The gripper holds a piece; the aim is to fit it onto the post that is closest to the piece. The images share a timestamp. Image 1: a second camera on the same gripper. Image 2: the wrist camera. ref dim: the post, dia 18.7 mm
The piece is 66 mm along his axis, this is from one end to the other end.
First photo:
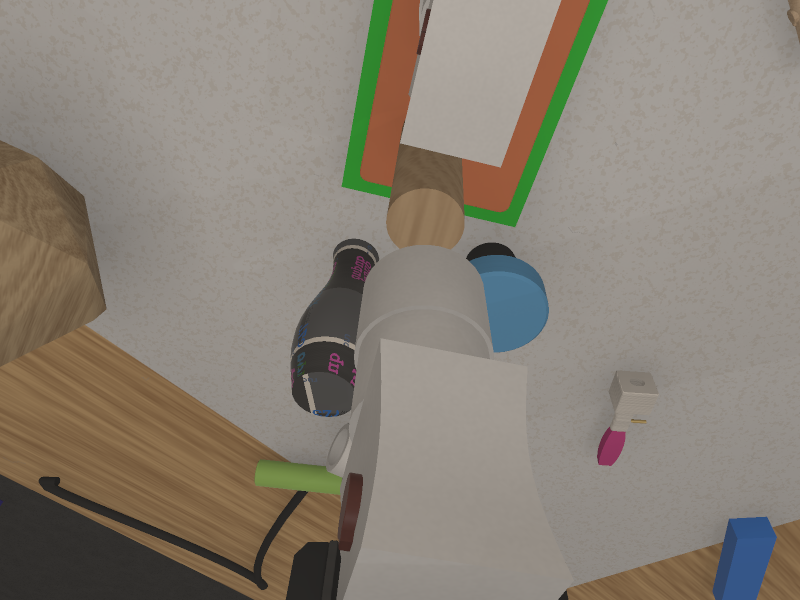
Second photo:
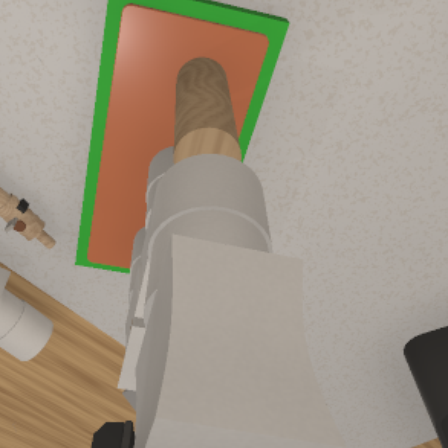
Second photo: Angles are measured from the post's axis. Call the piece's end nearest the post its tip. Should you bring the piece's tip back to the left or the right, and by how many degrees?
The left, 2°

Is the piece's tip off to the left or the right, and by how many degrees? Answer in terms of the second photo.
The right, 2°

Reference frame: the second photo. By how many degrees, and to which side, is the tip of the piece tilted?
2° to the right

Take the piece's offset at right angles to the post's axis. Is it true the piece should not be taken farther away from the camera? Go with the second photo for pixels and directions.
No
